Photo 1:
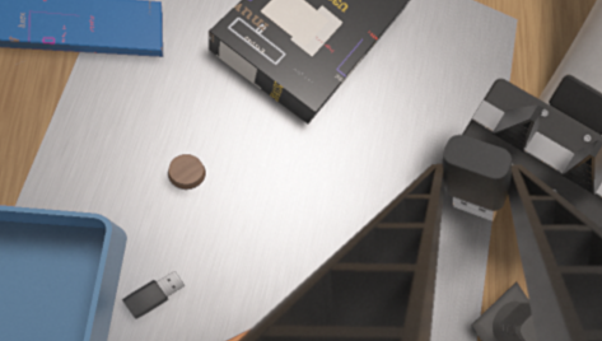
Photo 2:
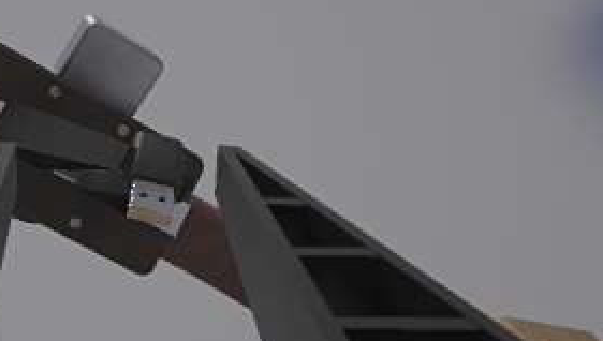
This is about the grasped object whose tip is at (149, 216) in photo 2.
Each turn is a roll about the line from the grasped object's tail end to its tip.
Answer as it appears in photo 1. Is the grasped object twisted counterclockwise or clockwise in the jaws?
Clockwise
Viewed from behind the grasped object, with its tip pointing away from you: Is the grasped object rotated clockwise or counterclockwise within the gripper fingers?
Clockwise
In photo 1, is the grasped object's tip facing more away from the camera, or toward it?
Away
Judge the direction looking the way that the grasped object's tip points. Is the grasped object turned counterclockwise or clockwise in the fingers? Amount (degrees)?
Clockwise, 21.2 degrees
